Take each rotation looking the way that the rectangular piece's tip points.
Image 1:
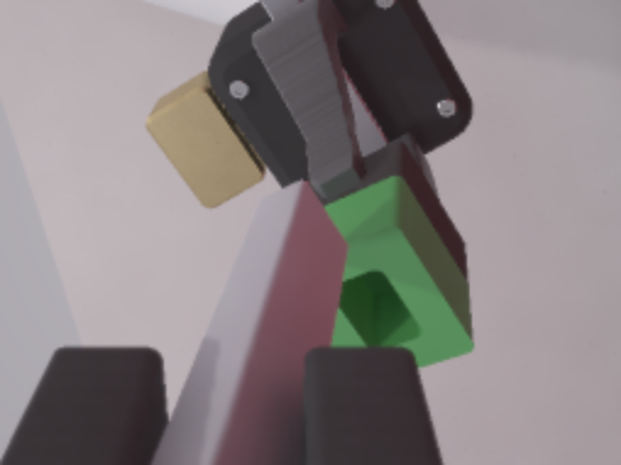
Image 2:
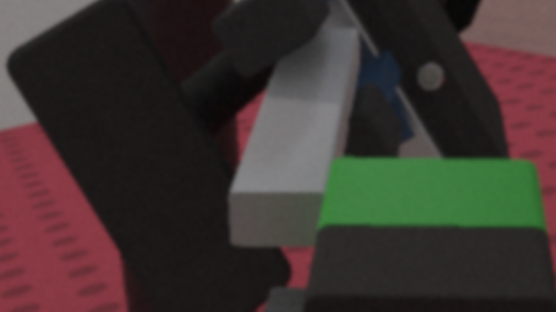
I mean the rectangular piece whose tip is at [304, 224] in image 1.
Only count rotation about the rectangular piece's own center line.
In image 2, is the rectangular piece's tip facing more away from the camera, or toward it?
toward
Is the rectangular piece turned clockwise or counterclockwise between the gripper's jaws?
counterclockwise
